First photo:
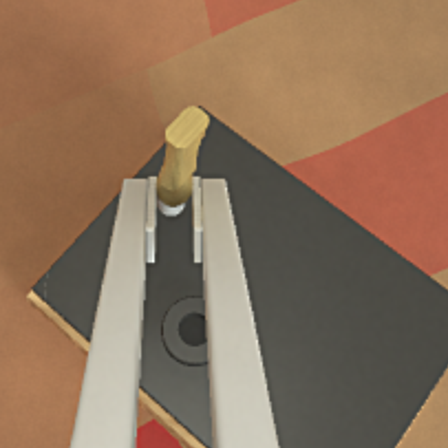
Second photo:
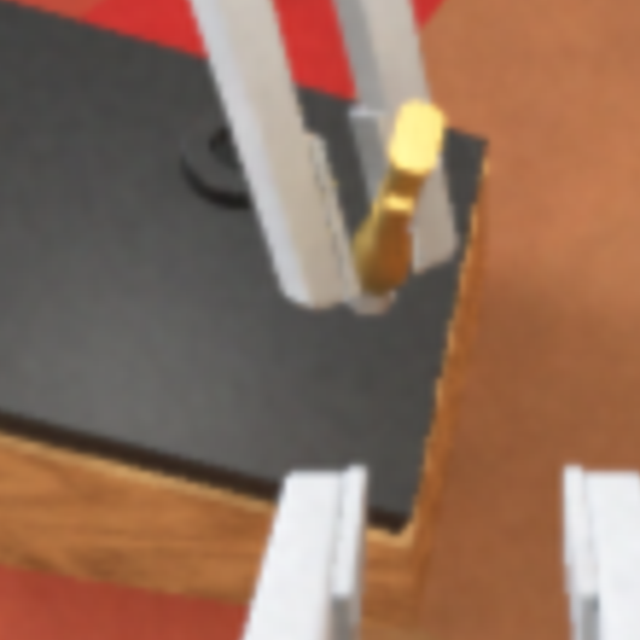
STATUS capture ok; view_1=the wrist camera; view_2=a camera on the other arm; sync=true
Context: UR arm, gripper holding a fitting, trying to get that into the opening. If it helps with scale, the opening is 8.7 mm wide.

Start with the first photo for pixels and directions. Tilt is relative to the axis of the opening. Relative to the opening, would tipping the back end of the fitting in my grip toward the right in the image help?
No

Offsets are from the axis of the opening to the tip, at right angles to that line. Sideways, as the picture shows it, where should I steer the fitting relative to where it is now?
Further right

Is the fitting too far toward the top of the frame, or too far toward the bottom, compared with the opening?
Too far toward the top

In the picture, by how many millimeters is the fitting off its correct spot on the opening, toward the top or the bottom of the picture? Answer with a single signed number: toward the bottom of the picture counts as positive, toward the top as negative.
-34 mm

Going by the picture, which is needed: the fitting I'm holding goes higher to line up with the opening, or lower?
lower
